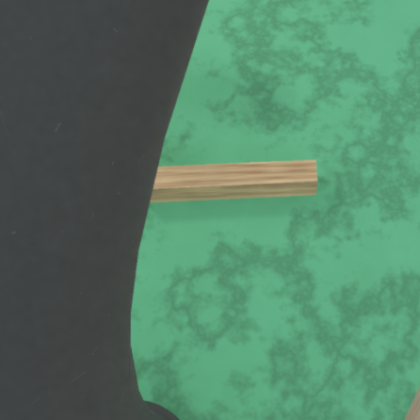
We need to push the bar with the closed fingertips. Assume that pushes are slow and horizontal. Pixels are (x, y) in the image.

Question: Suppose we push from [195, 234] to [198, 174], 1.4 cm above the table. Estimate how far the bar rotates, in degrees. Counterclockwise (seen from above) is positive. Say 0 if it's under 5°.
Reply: -22
